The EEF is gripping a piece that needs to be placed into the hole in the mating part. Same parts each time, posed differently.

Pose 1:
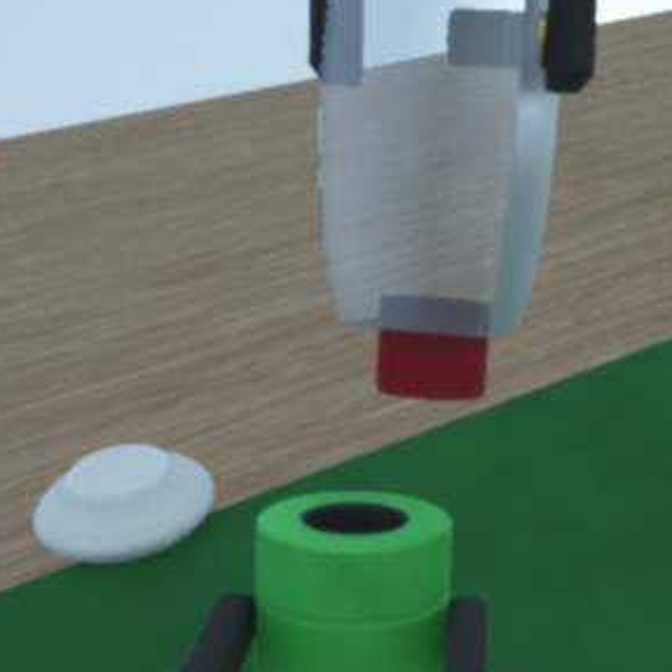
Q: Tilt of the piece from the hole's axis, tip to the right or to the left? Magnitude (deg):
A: Left, 2°

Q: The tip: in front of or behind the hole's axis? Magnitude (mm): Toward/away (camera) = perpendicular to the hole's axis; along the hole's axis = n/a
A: In front, 13.0 mm
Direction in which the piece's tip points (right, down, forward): [-0.07, 0.99, 0.12]

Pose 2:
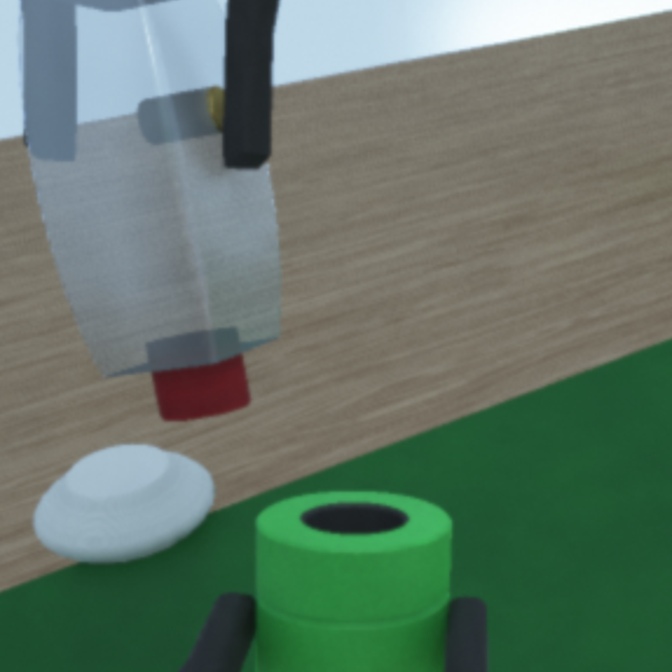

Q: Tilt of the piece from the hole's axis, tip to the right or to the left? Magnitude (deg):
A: Right, 11°

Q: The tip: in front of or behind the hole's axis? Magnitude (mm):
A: Behind, 19.5 mm
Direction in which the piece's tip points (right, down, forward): [0.15, 0.97, 0.17]

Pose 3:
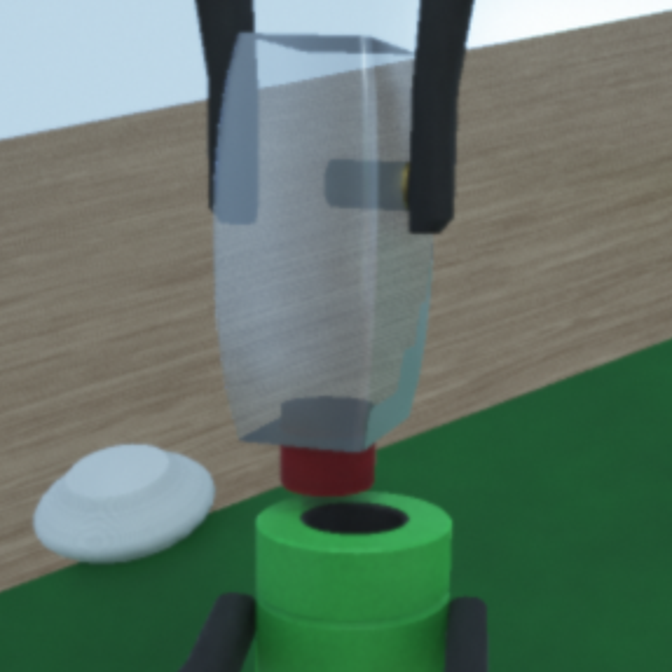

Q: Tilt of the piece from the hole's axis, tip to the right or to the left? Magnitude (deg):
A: 0°

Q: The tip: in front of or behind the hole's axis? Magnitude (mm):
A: Behind, 8.2 mm
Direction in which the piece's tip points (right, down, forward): [-0.04, 0.98, 0.19]

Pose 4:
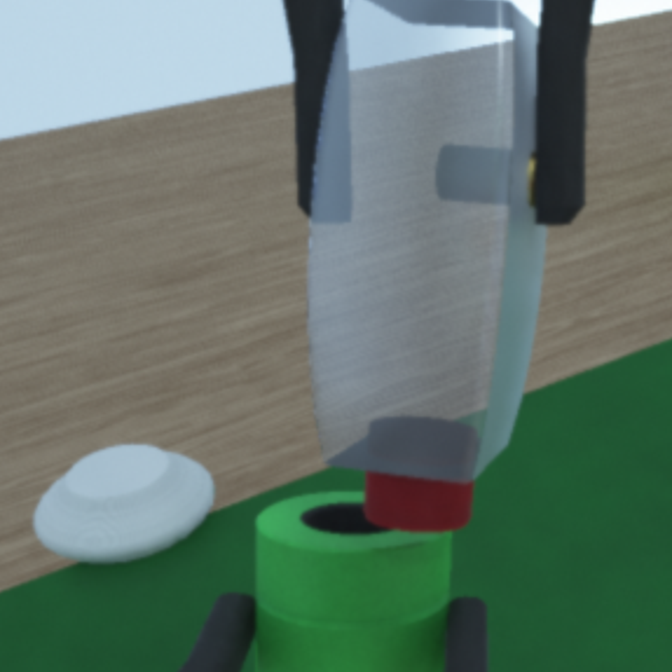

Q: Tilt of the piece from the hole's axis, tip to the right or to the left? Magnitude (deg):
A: Left, 2°

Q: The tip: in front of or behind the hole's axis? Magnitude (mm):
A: In front, 13.6 mm
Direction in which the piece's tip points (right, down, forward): [-0.08, 0.98, 0.17]

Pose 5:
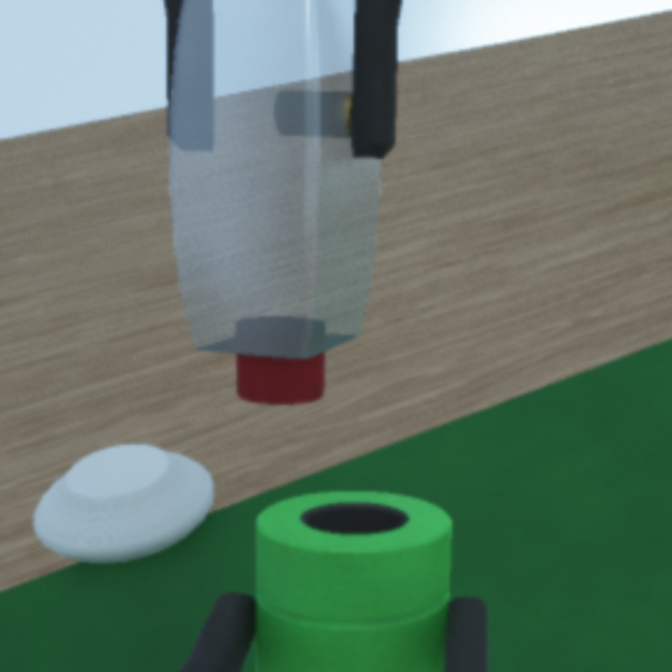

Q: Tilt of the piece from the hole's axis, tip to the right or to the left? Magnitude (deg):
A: 0°

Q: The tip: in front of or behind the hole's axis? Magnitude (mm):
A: Behind, 23.2 mm
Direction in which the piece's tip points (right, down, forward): [-0.04, 0.98, 0.19]

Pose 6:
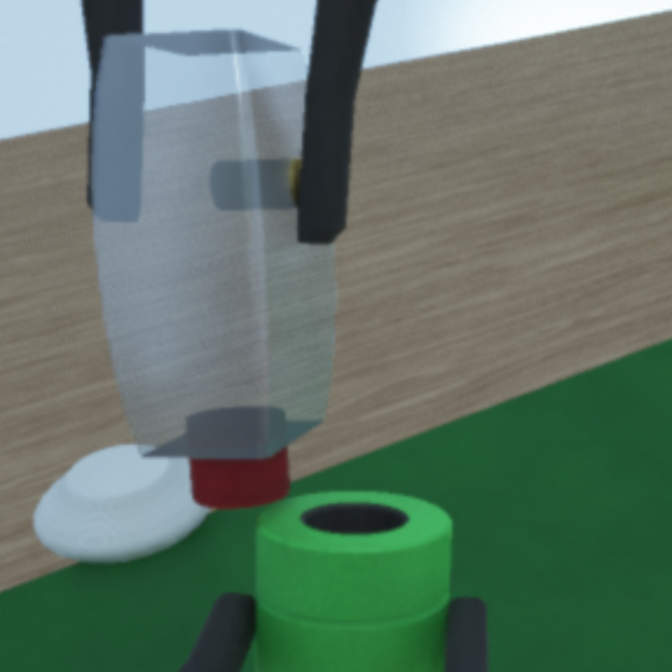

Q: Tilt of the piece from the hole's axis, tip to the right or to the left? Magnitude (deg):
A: Right, 4°

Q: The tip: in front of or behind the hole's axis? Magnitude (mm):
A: Behind, 5.2 mm
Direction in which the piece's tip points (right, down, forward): [0.03, 0.98, 0.18]

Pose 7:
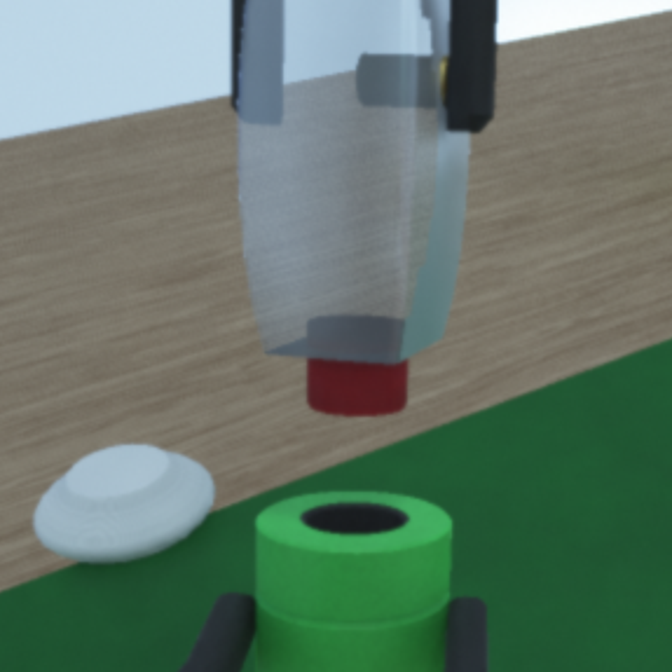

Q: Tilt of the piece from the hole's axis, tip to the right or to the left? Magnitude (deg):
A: 0°

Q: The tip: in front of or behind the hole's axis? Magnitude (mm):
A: 0.0 mm
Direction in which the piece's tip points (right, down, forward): [-0.04, 0.98, 0.19]

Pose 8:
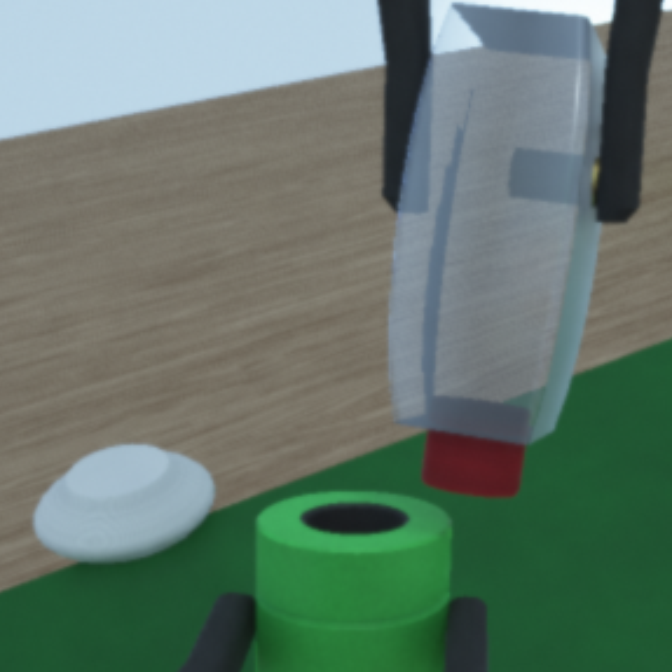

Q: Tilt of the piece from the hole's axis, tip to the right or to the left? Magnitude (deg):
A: Left, 6°

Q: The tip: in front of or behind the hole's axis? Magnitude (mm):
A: In front, 2.3 mm
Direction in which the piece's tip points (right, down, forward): [-0.14, 0.99, 0.07]
